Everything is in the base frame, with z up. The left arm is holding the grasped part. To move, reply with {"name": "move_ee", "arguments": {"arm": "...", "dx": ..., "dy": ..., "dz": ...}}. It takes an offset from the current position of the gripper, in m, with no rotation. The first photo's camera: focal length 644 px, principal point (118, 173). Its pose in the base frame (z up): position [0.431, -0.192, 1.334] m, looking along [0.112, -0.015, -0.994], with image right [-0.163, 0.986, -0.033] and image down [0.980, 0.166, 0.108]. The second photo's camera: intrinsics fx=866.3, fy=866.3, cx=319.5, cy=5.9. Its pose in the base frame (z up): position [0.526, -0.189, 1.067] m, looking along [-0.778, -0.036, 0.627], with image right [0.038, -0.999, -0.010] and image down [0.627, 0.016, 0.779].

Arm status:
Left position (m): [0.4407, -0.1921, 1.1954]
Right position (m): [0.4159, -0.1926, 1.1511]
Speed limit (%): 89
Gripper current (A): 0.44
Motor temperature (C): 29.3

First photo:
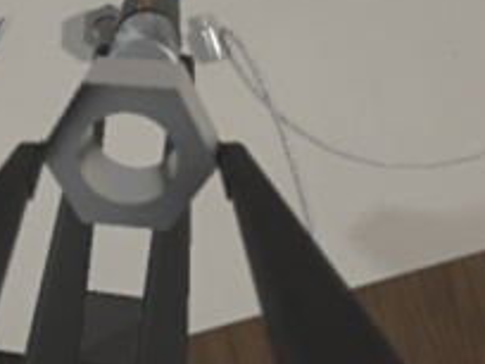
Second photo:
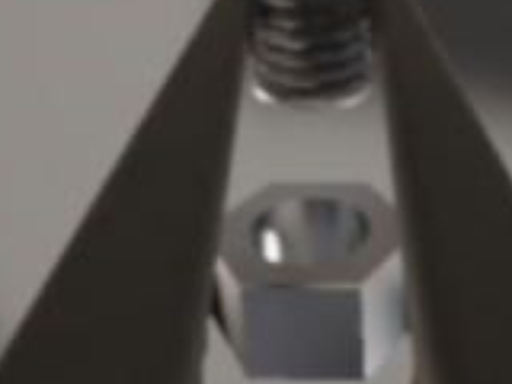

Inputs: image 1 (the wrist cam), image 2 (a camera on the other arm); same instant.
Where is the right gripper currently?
[0.4159, -0.1926, 1.1511]
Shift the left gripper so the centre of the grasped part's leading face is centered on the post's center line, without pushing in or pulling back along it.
{"name": "move_ee", "arguments": {"arm": "left", "dx": -0.0036, "dy": -0.0003, "dz": 0.0014}}
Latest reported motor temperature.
29.3 C
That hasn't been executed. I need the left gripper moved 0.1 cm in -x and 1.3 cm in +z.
{"name": "move_ee", "arguments": {"arm": "left", "dx": -0.0010, "dy": 0.0000, "dz": 0.0130}}
